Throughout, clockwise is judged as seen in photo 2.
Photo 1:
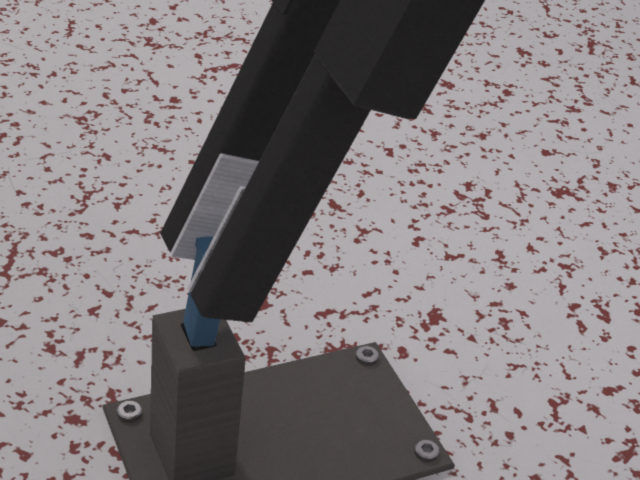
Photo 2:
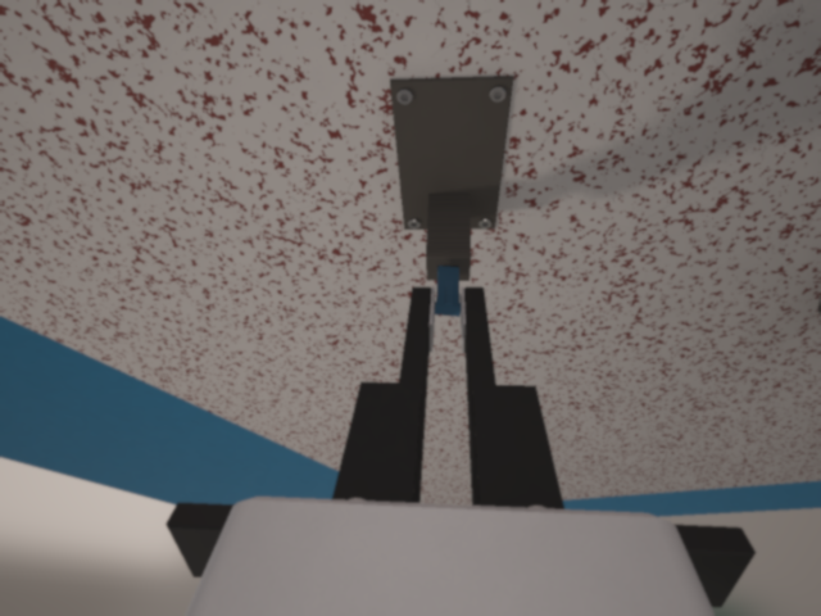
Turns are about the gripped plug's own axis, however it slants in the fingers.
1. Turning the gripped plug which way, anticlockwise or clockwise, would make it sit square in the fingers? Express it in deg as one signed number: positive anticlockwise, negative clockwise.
7
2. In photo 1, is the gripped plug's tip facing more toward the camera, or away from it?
away
